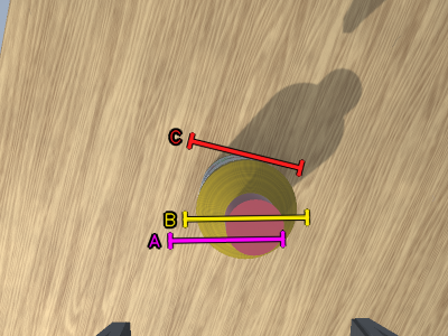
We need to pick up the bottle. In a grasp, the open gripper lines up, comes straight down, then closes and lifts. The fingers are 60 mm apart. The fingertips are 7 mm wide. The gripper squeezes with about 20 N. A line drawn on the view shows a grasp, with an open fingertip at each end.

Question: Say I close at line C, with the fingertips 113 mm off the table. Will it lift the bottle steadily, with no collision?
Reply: No
